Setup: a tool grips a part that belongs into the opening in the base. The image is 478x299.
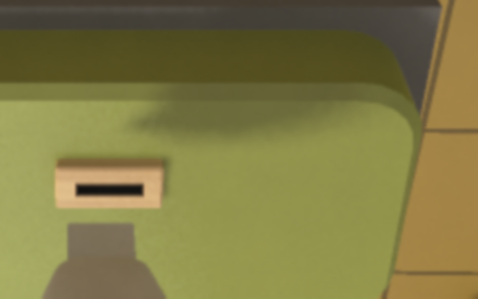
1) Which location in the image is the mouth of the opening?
(109, 190)

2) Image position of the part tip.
(100, 226)

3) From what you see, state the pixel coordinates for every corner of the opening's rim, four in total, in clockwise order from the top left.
(74, 183), (144, 183), (144, 197), (74, 197)

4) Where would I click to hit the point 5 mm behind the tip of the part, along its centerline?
(101, 261)

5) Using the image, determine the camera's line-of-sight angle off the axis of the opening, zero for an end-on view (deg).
51

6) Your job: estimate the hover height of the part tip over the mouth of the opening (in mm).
10.6

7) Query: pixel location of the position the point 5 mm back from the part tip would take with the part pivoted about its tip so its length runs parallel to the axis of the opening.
(101, 261)

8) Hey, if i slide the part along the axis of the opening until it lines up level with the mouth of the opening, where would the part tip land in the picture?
(98, 161)

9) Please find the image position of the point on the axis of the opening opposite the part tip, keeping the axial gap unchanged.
(111, 256)

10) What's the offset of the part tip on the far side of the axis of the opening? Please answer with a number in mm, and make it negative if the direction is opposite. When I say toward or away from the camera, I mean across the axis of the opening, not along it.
-5.9

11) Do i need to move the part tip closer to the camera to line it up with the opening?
no
